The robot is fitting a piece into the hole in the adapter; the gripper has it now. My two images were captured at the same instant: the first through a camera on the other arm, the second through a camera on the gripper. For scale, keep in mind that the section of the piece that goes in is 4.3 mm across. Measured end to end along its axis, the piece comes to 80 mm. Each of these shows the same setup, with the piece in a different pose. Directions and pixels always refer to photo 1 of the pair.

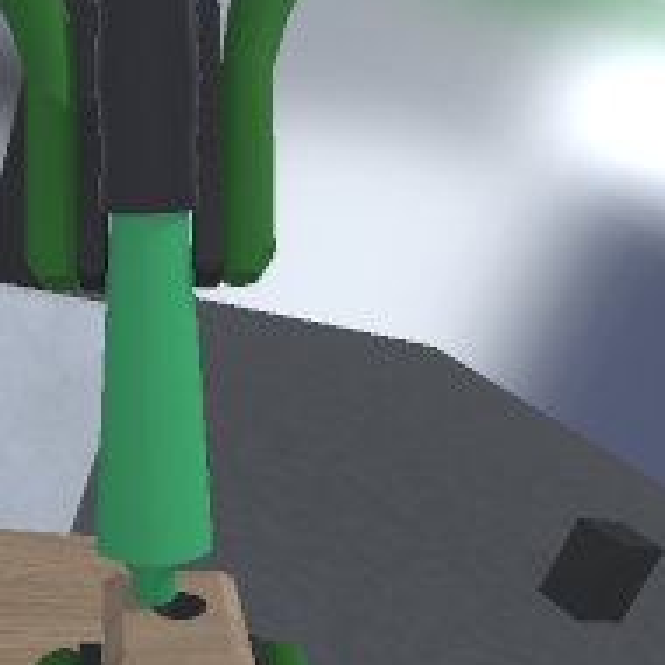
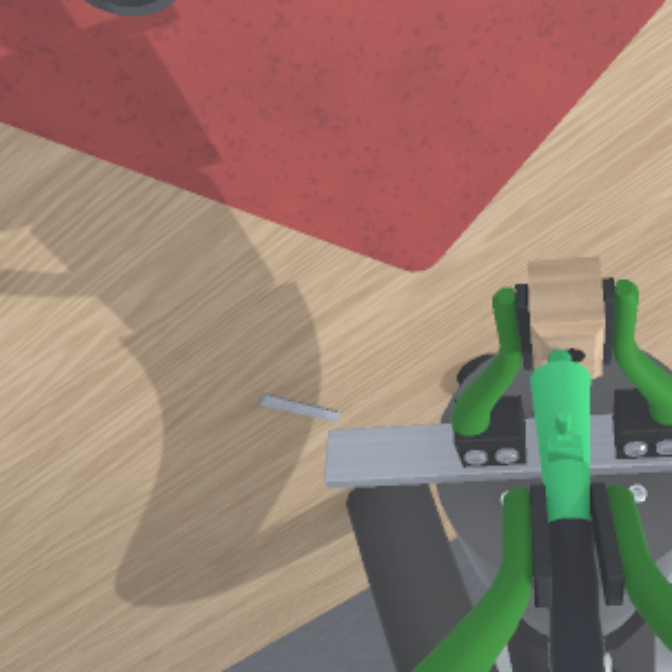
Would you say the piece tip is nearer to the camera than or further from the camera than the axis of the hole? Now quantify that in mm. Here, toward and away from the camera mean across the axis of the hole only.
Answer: further, 0.9 mm
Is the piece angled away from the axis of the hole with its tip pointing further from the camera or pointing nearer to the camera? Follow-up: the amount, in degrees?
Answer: nearer, 6°
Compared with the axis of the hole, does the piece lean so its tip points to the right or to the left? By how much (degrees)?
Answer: 0°
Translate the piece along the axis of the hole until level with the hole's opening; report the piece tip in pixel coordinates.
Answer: (154, 600)

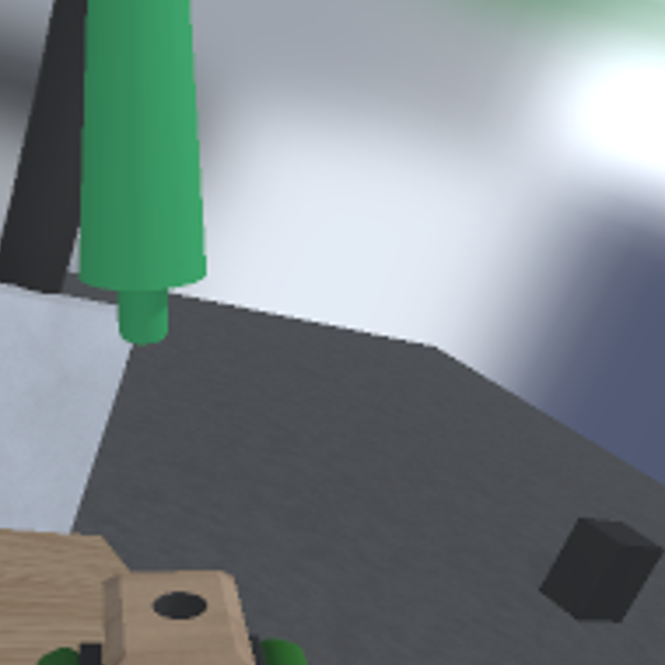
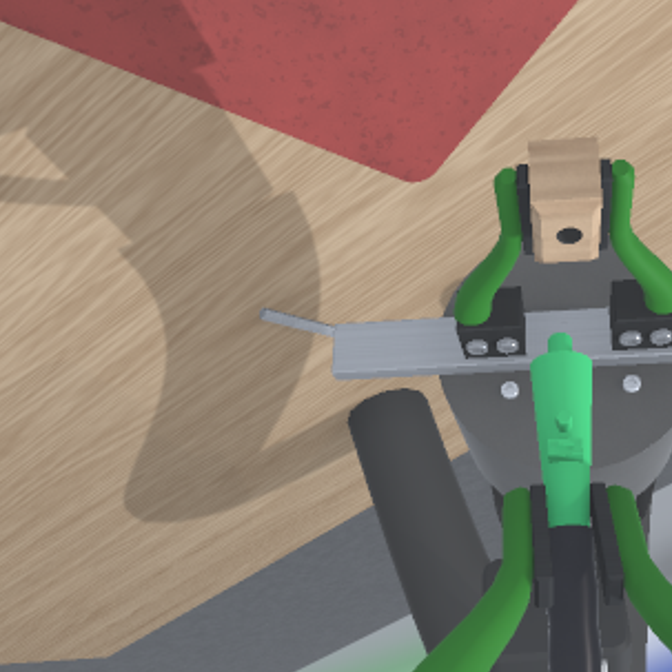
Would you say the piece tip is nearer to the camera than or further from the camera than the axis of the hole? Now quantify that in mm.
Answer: further, 4.1 mm
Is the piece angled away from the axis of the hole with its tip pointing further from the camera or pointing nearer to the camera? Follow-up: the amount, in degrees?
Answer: 0°
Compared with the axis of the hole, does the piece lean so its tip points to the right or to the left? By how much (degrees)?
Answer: 0°
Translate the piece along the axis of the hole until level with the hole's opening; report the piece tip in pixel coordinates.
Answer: (146, 584)

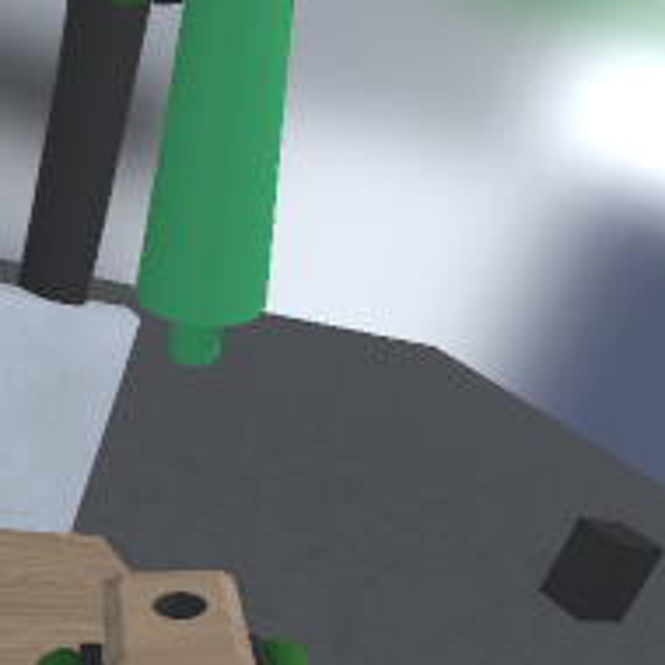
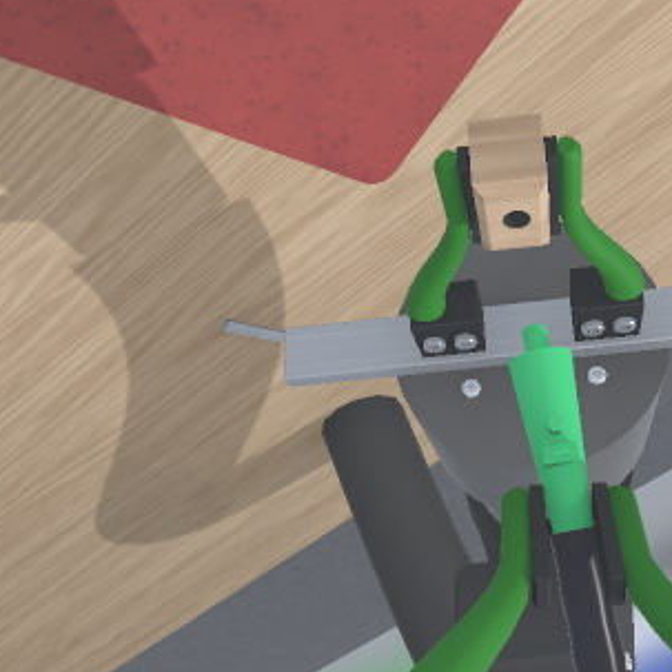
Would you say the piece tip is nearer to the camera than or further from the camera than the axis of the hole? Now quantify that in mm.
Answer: further, 1.6 mm
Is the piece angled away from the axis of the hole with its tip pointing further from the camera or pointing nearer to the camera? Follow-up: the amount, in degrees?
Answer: further, 10°
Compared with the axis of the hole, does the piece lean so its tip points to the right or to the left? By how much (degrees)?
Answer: left, 6°
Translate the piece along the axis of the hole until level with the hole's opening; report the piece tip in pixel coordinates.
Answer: (191, 597)
